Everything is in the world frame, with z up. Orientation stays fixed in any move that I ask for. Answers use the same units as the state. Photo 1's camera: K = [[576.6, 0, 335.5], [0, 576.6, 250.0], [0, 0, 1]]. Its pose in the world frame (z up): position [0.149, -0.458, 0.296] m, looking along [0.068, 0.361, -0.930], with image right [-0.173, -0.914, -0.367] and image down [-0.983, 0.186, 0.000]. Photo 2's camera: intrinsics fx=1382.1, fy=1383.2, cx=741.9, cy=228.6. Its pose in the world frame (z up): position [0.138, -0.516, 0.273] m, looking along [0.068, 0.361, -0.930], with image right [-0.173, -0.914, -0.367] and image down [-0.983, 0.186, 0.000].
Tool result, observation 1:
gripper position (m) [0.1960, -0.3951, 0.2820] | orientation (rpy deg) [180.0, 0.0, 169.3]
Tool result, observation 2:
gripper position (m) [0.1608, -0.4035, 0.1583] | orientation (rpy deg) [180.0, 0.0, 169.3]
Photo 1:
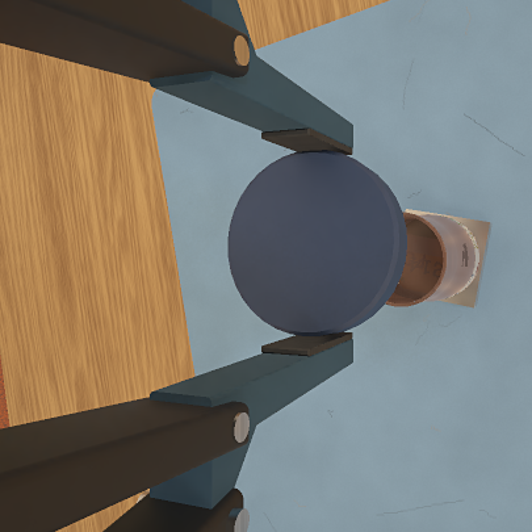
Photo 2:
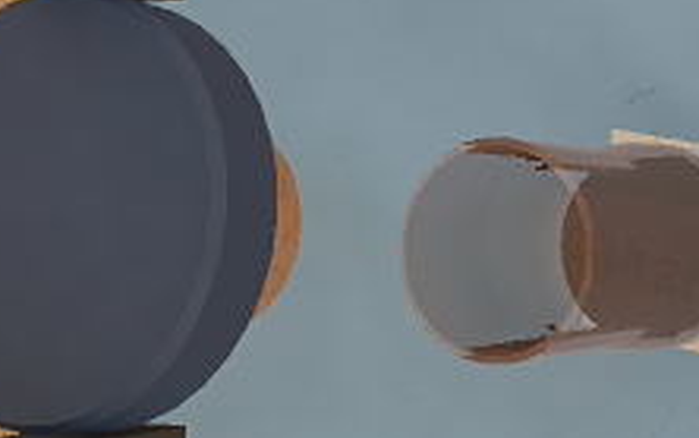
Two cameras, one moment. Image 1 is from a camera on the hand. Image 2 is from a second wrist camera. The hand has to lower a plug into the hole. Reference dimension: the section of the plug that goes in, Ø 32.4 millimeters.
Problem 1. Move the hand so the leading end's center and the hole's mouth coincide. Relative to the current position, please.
[-0.0035, 0.0012, -0.0613]
